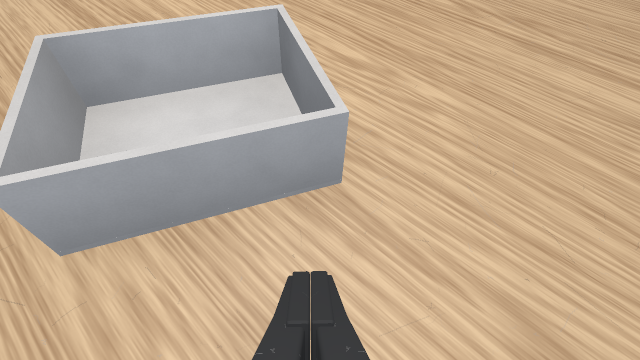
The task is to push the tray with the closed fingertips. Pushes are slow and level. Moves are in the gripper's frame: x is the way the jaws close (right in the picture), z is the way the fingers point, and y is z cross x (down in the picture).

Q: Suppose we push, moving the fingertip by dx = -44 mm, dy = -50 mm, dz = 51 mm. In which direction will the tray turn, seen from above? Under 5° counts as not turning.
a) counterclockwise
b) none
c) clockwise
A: b
